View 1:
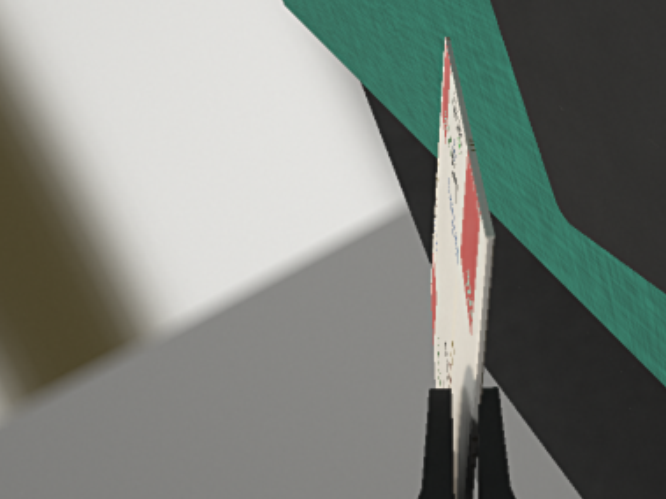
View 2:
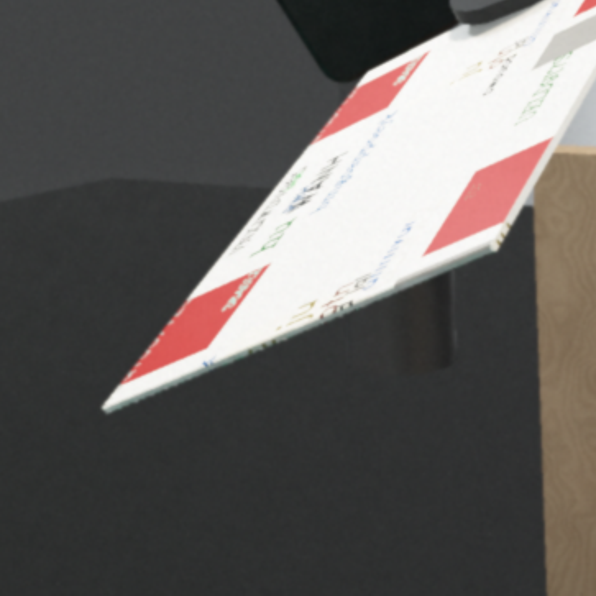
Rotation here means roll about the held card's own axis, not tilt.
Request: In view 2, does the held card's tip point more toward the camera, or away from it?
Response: Toward
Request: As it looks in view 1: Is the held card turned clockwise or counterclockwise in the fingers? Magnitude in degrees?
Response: Clockwise, 5 deg
